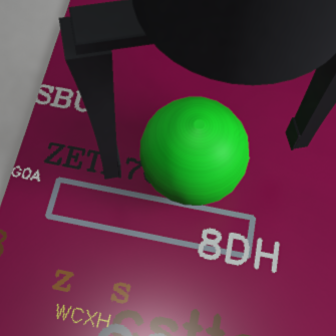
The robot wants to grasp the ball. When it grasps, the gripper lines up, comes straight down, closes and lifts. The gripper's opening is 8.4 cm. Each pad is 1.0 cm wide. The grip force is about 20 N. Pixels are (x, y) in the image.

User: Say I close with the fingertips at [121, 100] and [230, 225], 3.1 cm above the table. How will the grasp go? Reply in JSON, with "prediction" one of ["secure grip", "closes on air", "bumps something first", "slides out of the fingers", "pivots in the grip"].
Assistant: {"prediction": "secure grip"}
